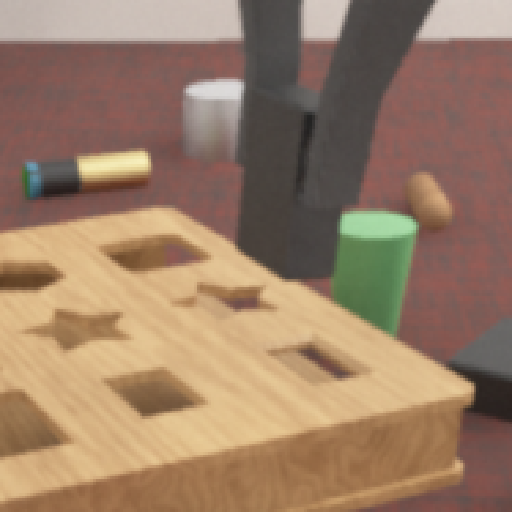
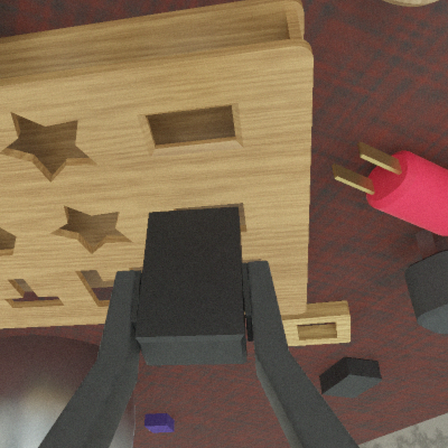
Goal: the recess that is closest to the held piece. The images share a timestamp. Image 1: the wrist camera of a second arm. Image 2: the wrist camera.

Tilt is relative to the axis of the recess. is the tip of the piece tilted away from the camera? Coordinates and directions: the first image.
no
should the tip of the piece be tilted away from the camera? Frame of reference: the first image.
yes
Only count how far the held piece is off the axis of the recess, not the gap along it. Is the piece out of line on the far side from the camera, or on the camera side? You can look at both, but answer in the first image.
On the camera side, 6 mm.
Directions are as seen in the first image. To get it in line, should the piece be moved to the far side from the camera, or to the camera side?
To the far side from the camera, 6 mm.
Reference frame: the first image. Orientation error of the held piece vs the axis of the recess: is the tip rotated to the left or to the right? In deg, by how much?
left, 4°
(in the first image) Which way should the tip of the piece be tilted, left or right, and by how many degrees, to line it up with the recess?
Right, 4 degrees
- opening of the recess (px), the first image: (313, 357)
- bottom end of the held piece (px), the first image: (283, 265)
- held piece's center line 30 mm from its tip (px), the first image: (298, 138)
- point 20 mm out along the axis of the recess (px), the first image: (318, 281)
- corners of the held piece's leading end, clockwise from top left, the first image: (240, 253), (281, 249), (328, 278), (285, 282)
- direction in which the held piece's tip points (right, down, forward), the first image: [-0.04, 0.87, 0.49]
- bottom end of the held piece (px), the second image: (196, 222)
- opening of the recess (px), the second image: (191, 132)
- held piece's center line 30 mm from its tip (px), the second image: (193, 317)
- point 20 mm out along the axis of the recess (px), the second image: (190, 183)
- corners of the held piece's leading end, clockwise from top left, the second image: (152, 211), (235, 206), (237, 233), (160, 237)
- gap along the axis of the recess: 26 mm
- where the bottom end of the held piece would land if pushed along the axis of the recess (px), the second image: (197, 155)
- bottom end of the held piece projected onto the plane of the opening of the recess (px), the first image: (278, 365)
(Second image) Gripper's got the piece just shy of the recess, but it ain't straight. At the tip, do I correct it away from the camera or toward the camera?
Toward
